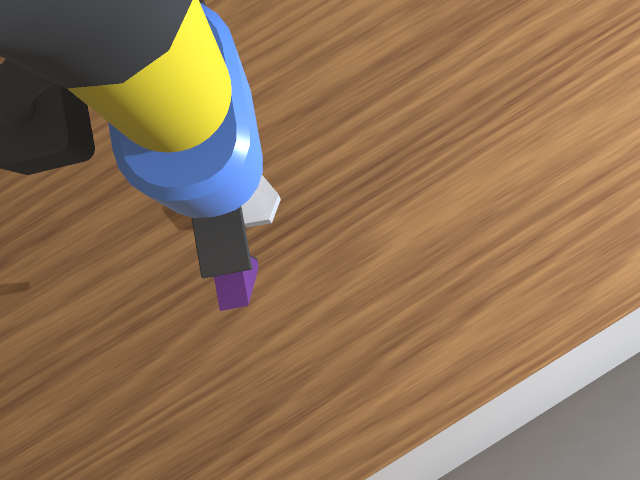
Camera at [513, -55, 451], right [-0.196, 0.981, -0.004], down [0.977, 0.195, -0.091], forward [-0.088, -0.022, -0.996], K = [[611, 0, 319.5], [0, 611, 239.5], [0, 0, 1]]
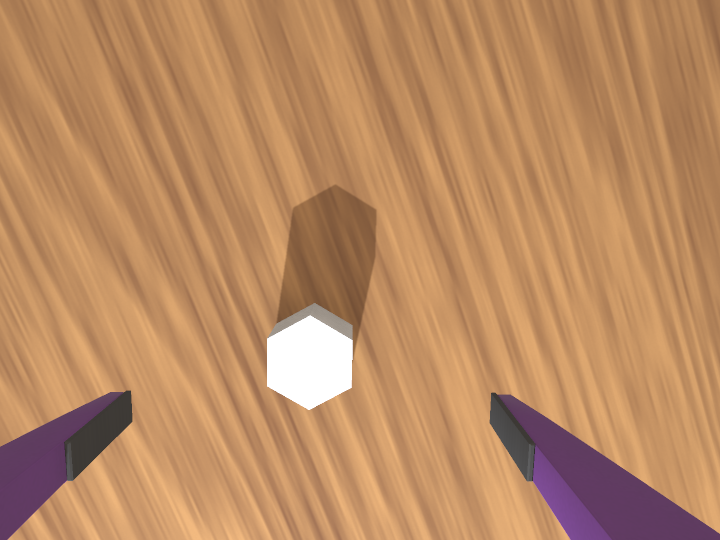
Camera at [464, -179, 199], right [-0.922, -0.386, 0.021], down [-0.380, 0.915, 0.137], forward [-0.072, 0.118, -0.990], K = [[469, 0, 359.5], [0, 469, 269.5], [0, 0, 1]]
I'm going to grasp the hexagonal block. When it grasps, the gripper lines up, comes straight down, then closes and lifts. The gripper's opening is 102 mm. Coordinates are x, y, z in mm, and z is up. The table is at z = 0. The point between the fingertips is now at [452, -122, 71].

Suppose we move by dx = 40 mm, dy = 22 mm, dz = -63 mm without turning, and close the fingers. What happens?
A finger hits the hexagonal block on the way in.

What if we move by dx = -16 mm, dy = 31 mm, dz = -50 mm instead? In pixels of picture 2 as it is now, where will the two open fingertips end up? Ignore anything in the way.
[202, 435] and [457, 436]

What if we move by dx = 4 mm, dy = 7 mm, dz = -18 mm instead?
[140, 396] and [455, 397]
